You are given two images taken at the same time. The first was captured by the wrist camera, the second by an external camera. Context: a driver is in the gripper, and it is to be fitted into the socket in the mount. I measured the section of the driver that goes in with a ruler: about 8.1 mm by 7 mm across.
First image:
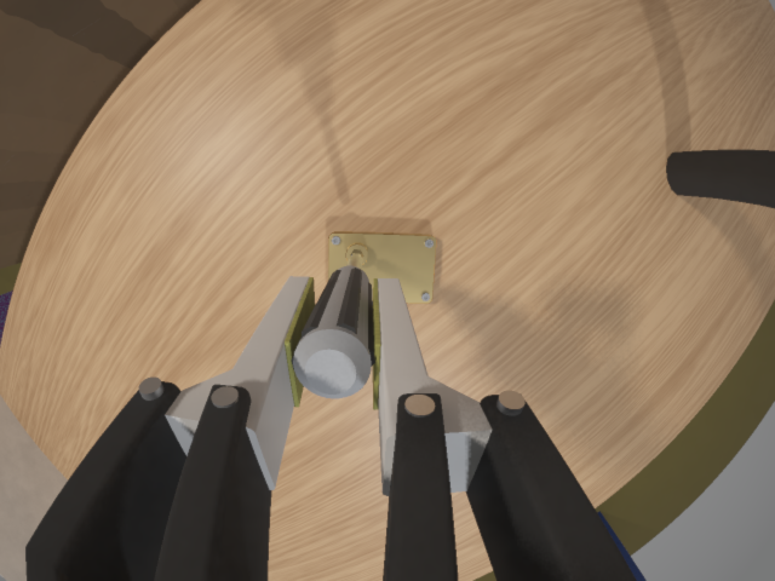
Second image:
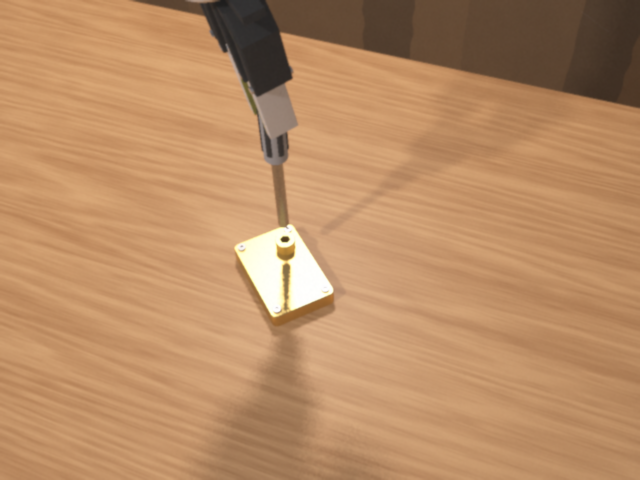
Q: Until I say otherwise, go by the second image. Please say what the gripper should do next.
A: It's lined up and straight, so push it straight in.
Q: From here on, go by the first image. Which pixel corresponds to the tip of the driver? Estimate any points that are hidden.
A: [356, 258]
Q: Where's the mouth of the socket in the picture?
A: [357, 255]
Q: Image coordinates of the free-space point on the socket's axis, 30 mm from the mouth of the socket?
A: [355, 262]
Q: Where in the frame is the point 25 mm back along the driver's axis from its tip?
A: [354, 266]
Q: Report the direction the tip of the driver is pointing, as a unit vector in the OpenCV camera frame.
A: [-0.06, -0.25, 0.97]
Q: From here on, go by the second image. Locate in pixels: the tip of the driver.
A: [283, 224]
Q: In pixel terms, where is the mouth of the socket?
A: [285, 239]
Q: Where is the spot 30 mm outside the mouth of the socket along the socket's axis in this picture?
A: [282, 212]
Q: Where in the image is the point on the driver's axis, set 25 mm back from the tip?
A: [281, 201]
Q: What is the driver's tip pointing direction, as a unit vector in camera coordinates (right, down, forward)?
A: [0.04, 0.64, 0.76]
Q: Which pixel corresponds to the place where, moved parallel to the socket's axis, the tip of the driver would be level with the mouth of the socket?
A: [285, 239]
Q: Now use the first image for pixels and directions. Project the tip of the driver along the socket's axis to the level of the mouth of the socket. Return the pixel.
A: [357, 255]
